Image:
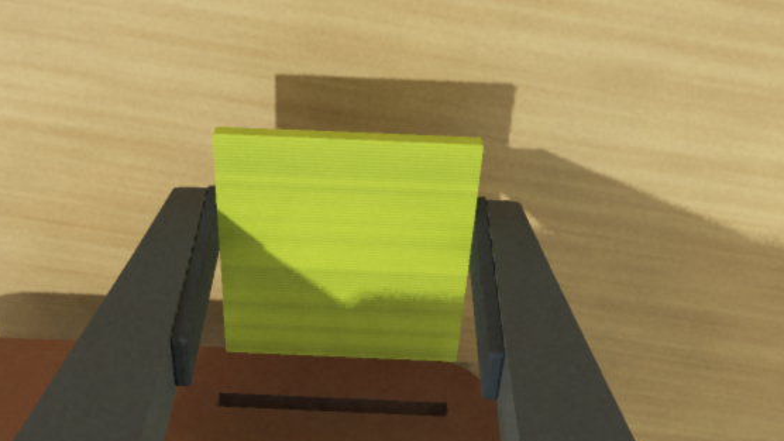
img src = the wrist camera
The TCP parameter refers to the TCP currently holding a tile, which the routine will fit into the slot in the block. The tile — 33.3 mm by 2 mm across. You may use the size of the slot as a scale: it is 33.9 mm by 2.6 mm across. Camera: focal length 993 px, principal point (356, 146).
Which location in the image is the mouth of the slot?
(332, 404)
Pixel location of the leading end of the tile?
(341, 352)
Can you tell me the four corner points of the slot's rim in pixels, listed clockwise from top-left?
(218, 392), (447, 402), (447, 416), (216, 406)
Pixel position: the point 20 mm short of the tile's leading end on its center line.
(344, 247)
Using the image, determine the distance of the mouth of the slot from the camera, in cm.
15.1 cm
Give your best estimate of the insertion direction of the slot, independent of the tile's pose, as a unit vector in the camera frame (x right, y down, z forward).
[-0.03, 0.82, 0.57]
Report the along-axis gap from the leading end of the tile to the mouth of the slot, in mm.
8
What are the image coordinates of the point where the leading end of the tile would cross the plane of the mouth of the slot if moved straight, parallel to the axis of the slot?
(340, 388)
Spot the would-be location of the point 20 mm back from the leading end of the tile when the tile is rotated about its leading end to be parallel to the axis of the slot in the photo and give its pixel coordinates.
(344, 248)
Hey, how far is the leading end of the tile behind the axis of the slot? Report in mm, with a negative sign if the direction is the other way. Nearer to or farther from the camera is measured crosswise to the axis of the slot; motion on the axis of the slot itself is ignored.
+3
